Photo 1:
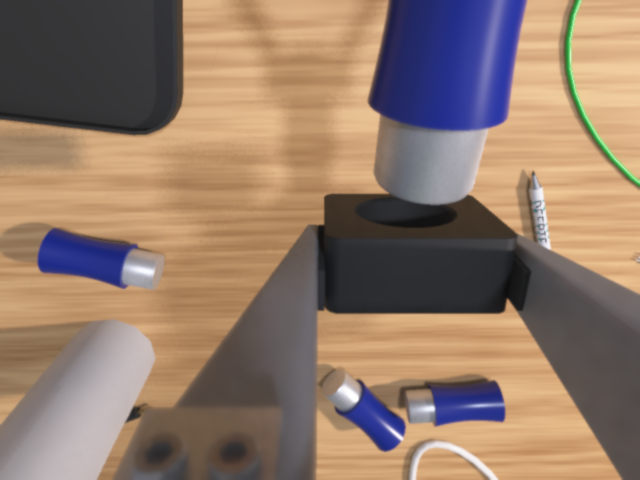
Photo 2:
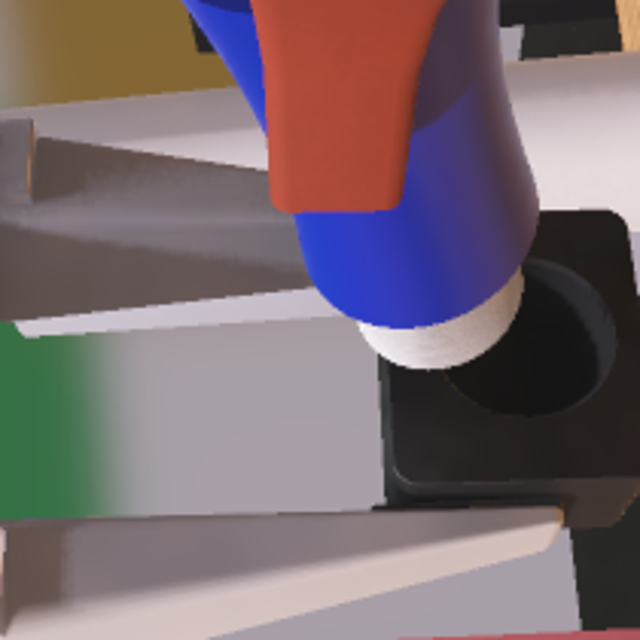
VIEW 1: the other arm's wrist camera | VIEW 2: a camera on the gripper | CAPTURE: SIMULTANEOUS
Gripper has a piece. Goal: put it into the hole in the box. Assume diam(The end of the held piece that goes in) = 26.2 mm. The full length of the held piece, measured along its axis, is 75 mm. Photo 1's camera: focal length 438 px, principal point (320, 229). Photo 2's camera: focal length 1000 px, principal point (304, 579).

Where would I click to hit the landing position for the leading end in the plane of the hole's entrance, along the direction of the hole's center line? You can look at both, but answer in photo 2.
(430, 342)
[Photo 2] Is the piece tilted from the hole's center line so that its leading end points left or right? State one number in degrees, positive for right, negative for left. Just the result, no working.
12.9
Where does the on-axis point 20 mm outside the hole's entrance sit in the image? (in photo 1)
(409, 146)
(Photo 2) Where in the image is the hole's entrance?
(523, 335)
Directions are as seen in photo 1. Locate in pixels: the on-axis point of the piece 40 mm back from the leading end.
(452, 15)
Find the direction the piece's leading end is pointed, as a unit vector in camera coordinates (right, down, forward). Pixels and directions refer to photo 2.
[0.27, 0.25, 0.93]
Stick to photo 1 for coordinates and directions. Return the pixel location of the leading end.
(422, 180)
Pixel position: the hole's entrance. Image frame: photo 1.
(405, 210)
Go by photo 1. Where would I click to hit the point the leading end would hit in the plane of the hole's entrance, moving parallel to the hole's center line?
(418, 228)
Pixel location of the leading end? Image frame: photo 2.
(438, 296)
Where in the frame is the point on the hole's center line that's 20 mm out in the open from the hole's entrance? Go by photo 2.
(547, 264)
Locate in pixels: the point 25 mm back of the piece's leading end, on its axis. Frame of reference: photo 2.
(411, 200)
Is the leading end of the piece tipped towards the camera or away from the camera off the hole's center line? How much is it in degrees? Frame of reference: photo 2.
Away, 6.2°
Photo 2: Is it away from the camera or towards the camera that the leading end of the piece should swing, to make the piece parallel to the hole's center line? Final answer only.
Towards
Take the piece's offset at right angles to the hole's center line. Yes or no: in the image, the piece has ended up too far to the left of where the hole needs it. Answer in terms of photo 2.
Yes
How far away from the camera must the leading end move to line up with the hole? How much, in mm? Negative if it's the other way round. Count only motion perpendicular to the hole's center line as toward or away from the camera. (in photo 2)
5
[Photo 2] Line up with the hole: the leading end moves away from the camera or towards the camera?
Away
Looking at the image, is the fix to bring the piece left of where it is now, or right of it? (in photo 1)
The fix is to bring it left.
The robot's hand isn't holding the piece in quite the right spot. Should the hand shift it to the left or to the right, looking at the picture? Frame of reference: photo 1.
It should shift it to the left.
